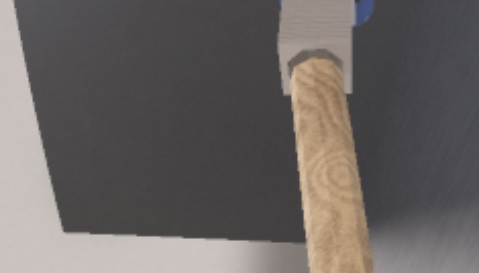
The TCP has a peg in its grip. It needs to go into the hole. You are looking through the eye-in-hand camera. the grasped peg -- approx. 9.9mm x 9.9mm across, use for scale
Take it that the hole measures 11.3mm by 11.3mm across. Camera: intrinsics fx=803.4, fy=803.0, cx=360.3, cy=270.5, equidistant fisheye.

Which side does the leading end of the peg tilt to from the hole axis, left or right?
Left
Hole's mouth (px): (315, 69)
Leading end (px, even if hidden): (315, 74)
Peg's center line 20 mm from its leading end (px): (325, 148)
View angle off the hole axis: 44 degrees
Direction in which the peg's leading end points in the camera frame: [-0.13, -0.84, 0.53]
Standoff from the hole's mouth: 3 mm
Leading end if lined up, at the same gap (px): (315, 80)
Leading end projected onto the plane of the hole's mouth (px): (316, 64)
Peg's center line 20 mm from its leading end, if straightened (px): (312, 149)
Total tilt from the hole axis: 7 degrees
